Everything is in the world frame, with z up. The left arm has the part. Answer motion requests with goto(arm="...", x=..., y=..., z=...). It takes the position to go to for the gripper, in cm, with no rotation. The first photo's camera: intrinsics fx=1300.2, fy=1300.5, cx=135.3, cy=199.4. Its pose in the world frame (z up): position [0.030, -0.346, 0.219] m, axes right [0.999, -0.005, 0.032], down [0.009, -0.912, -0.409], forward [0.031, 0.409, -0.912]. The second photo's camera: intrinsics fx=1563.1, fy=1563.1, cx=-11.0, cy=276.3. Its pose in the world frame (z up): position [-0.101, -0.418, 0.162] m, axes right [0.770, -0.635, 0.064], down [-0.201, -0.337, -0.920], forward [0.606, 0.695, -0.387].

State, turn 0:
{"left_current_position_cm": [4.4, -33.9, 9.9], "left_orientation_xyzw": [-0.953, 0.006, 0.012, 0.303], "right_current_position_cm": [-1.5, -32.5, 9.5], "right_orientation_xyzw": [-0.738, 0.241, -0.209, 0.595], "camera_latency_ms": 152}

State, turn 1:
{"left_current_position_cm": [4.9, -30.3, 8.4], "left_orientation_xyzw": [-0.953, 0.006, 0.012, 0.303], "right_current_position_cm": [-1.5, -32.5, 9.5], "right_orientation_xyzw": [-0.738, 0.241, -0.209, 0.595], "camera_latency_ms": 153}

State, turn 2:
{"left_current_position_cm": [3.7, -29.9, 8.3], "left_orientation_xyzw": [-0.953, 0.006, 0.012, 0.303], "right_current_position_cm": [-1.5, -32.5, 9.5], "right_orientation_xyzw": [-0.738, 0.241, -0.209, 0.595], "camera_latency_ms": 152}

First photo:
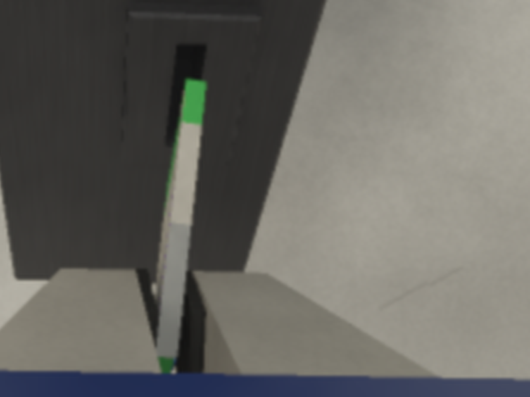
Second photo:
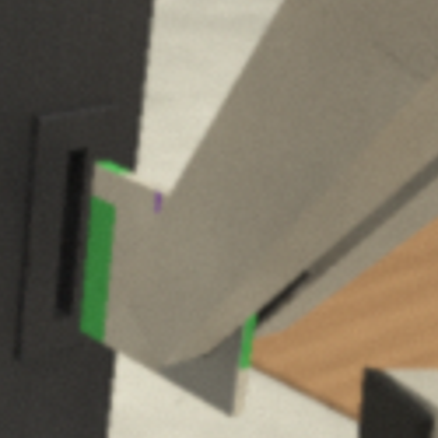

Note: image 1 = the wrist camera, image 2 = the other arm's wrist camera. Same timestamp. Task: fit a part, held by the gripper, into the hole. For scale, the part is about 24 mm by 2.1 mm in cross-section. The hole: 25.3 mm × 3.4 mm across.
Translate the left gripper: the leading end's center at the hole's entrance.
goto(arm="left", x=3.7, y=-29.4, z=8.3)
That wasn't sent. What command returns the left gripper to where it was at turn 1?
goto(arm="left", x=4.9, y=-30.3, z=8.4)
